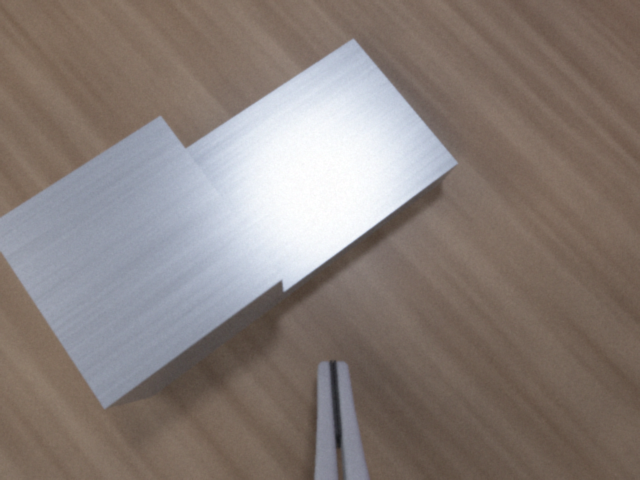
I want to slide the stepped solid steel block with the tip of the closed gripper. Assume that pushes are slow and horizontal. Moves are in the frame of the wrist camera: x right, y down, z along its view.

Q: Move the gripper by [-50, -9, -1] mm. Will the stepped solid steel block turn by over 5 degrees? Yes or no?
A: Yes

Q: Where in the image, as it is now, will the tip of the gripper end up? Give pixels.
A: [127, 329]

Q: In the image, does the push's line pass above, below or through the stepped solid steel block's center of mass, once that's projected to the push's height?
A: Below it

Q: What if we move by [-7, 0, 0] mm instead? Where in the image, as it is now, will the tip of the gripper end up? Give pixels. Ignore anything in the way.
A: [305, 367]

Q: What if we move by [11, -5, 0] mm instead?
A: [377, 346]

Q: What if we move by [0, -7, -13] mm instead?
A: [333, 349]
